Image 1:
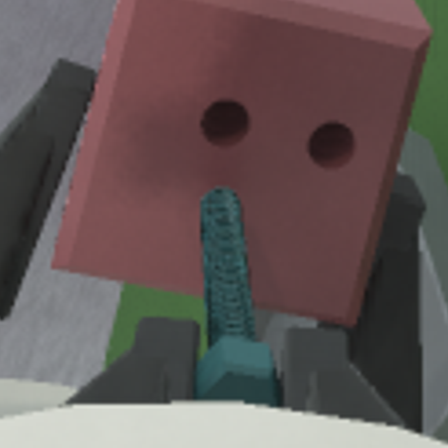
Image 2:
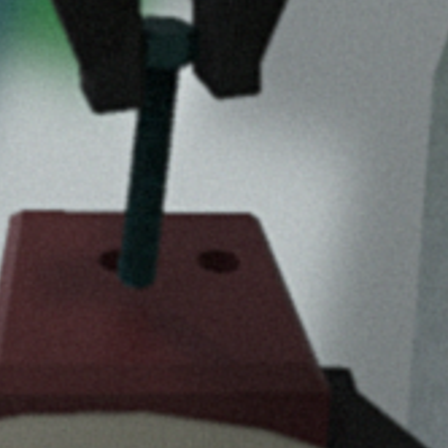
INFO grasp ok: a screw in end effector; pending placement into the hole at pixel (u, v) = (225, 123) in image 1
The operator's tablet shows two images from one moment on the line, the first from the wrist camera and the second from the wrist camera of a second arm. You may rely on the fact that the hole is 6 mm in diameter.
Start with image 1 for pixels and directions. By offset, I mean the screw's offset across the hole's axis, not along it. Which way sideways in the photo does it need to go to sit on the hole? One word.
right
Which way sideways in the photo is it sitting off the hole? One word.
left
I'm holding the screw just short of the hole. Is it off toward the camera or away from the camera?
It's off away from the camera.
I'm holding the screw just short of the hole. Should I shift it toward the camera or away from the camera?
I should shift it toward the camera.
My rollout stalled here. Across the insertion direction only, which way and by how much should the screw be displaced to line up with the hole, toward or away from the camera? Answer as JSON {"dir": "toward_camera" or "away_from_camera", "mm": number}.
{"dir": "toward_camera", "mm": 8.8}
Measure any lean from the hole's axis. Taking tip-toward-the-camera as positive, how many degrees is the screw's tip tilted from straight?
3 degrees
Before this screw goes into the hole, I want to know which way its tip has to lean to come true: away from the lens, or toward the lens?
Away from the lens
